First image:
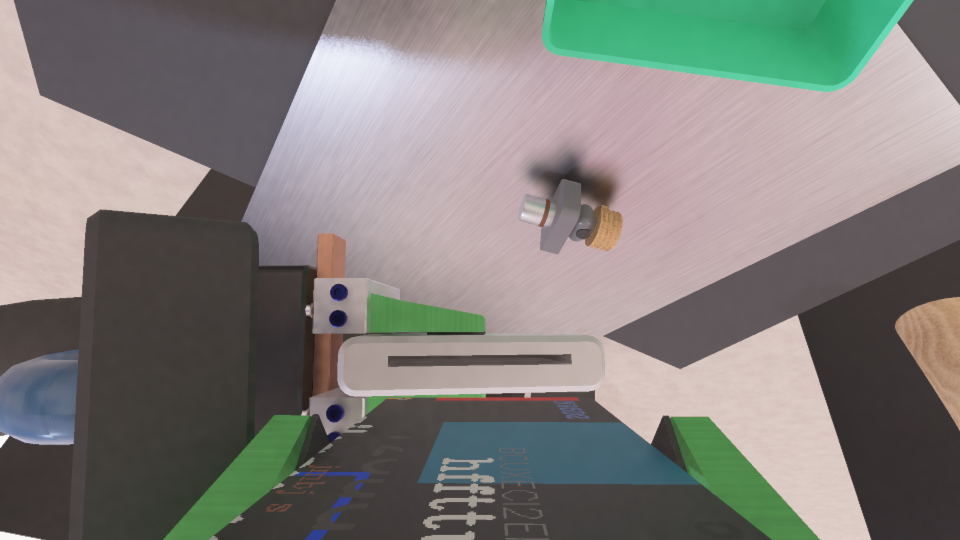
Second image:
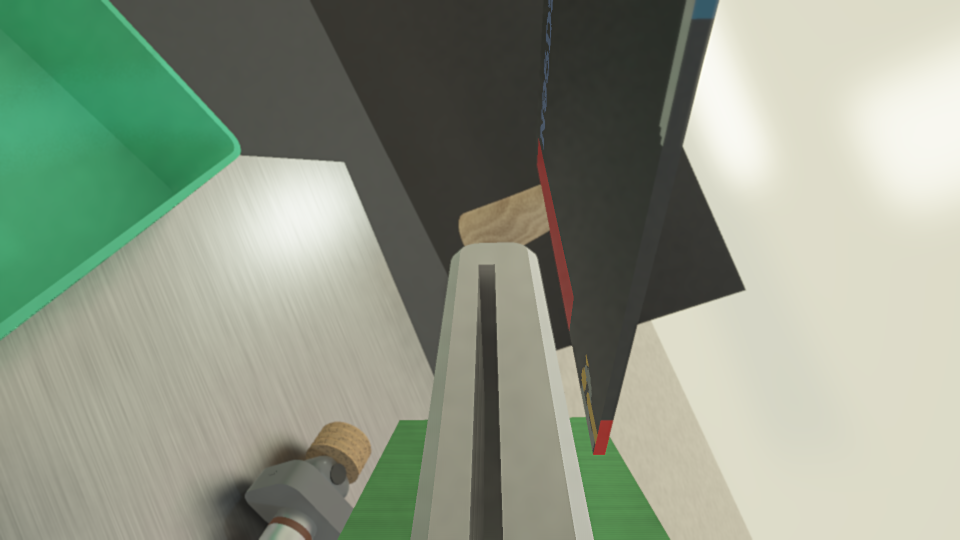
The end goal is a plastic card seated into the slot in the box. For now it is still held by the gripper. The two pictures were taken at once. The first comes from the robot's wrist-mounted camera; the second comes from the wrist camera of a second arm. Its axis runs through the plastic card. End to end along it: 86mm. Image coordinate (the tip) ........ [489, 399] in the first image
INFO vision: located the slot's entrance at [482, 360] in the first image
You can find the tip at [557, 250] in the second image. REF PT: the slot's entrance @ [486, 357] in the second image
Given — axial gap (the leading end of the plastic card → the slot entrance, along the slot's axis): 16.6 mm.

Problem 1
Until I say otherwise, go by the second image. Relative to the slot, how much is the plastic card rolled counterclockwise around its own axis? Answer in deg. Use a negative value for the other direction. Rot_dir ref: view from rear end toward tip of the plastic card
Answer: 0
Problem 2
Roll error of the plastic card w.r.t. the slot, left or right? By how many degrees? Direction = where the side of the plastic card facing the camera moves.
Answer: 0°
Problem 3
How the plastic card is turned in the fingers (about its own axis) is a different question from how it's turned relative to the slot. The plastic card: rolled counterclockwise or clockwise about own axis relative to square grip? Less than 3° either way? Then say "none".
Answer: none
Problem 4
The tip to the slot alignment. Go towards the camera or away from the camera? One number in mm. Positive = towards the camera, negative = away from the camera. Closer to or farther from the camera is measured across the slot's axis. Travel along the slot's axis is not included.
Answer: -0.2
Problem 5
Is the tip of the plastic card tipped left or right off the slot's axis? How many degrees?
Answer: left, 2°
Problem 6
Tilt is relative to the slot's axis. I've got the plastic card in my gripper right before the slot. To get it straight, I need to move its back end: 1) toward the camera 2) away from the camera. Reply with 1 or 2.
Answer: 2
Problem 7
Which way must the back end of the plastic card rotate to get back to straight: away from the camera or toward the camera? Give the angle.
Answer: Away from the camera, 10°
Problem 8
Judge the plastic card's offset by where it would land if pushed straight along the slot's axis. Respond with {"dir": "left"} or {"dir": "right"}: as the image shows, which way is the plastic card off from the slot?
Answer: {"dir": "right"}
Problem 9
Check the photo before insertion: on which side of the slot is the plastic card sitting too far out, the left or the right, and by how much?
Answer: The right, 9.1 mm
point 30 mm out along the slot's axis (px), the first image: [501, 368]
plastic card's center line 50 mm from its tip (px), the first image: [489, 451]
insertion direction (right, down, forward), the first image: [-0.15, 0.12, 0.98]
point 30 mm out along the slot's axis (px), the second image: [478, 140]
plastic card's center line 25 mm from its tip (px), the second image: [579, 21]
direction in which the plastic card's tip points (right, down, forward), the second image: [0.02, 0.79, 0.61]
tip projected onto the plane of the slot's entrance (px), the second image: [552, 359]
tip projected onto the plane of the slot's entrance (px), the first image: [480, 390]
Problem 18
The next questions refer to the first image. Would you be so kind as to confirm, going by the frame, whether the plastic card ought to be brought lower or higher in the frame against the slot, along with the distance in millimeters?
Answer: Higher, 9.0 mm
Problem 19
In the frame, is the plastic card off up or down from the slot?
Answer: down
